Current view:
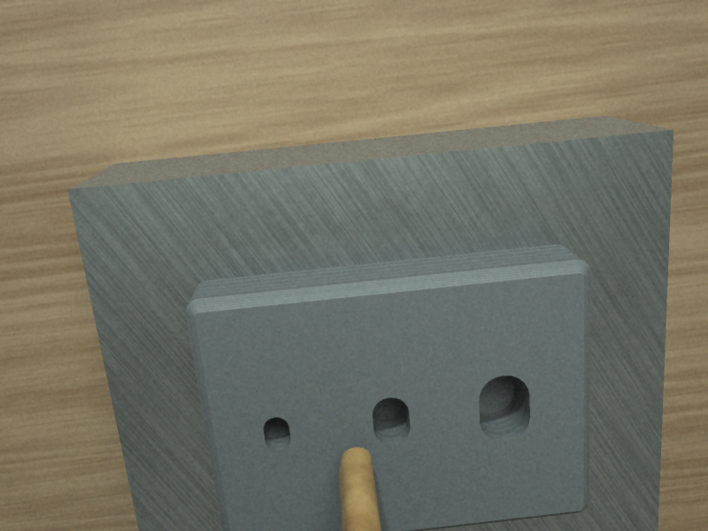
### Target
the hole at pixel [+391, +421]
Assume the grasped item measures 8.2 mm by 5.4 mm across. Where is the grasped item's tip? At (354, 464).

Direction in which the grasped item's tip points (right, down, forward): [-0.07, -0.42, 0.91]
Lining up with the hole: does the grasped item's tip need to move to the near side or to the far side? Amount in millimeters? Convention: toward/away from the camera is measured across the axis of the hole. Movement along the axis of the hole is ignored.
Near side, 5.8 mm
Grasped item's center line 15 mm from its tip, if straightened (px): (360, 517)
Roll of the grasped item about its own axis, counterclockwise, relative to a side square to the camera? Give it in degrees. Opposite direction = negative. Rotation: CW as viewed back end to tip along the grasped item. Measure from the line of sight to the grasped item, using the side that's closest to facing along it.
-13.6
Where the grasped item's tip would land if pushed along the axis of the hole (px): (354, 456)
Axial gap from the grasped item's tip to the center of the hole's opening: 2.7 mm
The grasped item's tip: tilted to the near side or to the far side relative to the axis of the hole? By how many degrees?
Near side, 8.1 degrees
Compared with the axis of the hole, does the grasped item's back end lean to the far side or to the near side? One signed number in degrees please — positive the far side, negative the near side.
8.1
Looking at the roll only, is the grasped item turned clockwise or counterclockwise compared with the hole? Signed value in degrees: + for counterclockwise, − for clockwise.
-13.8
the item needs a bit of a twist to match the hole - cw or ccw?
ccw
